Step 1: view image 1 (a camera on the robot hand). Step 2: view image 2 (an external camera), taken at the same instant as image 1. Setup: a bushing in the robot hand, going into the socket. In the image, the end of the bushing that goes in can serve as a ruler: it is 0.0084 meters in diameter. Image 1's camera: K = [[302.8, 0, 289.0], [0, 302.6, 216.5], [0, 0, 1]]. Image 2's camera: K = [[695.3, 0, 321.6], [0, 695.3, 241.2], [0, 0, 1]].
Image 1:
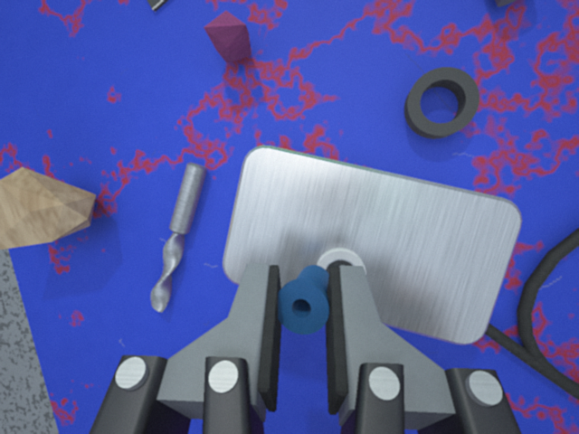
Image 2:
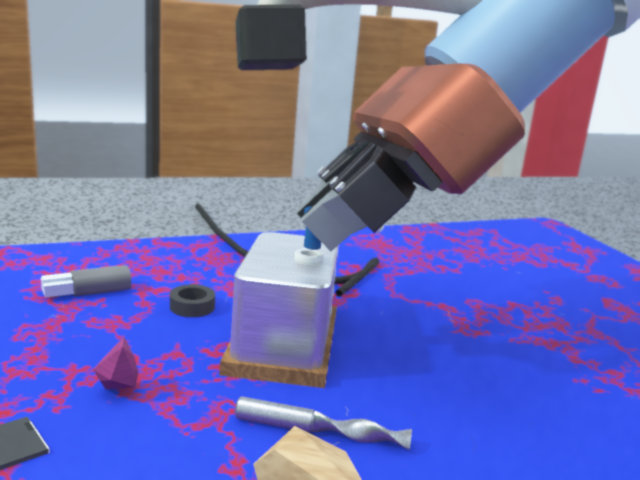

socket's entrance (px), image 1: [340, 275]
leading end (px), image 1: [314, 280]
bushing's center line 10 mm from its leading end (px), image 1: [308, 294]
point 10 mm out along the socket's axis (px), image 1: [342, 287]
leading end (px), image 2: [312, 246]
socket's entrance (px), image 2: [309, 252]
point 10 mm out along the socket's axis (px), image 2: [311, 233]
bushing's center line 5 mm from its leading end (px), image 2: [313, 236]
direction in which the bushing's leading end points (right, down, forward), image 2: [-0.12, 0.92, 0.38]
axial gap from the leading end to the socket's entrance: 5 mm
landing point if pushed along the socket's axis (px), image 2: [311, 257]
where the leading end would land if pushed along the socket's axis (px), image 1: [315, 274]
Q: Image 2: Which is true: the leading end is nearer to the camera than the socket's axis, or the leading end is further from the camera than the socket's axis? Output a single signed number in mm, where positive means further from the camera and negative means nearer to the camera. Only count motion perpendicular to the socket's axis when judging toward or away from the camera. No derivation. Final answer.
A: -7
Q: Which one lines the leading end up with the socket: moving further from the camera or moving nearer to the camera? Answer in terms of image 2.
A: further
